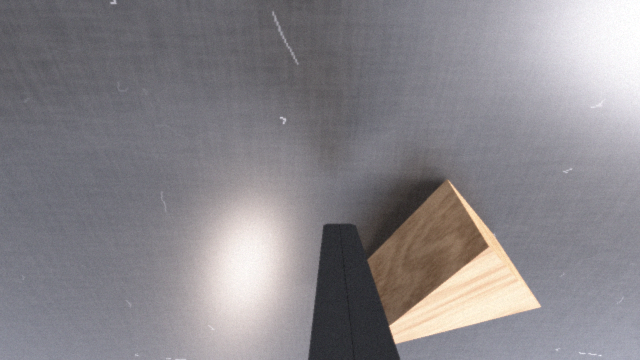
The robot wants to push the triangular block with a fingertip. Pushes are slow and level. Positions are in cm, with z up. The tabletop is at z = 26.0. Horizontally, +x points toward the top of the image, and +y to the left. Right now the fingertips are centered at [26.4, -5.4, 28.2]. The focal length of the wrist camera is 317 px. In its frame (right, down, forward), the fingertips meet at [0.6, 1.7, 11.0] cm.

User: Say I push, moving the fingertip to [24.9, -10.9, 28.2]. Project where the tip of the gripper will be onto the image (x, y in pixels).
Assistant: [482, 257]

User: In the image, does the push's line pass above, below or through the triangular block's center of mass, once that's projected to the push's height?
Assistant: Above it

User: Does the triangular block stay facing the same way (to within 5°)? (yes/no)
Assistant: no

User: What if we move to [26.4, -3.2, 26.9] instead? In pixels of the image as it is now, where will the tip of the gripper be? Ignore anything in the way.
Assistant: [276, 206]

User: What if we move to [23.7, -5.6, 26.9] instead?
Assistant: [338, 253]

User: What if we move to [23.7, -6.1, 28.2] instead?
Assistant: [354, 279]
